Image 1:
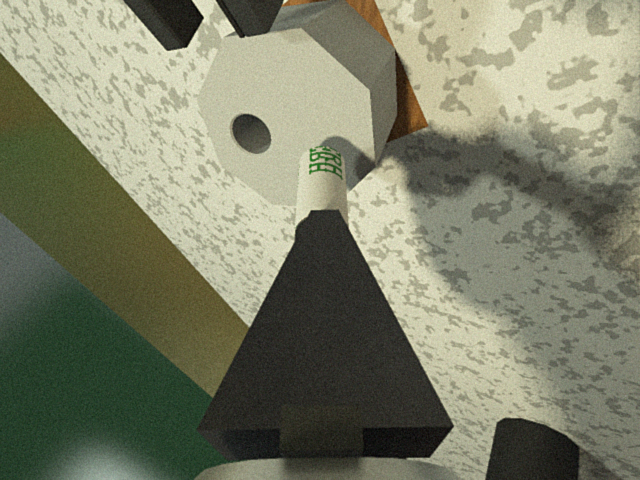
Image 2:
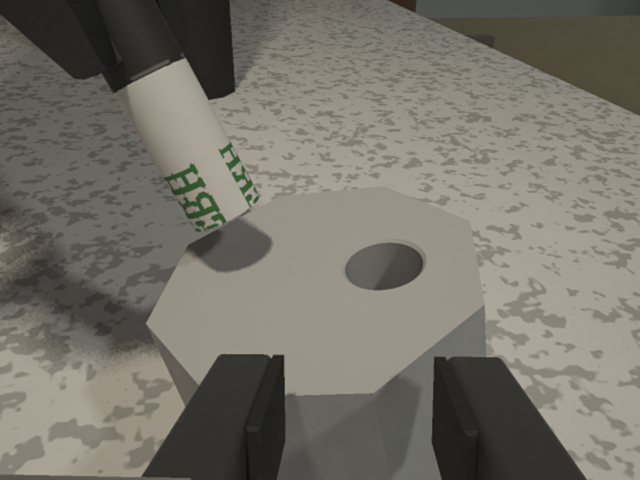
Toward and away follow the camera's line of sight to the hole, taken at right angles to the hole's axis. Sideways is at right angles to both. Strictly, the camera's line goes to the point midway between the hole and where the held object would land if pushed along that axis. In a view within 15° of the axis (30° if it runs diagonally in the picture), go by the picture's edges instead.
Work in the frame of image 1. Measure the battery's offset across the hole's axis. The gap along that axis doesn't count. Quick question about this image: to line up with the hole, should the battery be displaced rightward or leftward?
It should be displaced leftward.
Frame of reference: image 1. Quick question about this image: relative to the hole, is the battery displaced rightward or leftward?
It's displaced rightward.
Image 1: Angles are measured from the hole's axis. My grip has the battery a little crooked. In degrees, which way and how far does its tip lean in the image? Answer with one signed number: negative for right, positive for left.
18.1°
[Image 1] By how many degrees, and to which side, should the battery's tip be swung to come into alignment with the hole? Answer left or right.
18.1 degrees, right
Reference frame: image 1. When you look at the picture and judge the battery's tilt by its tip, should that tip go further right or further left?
The tip should go further right.
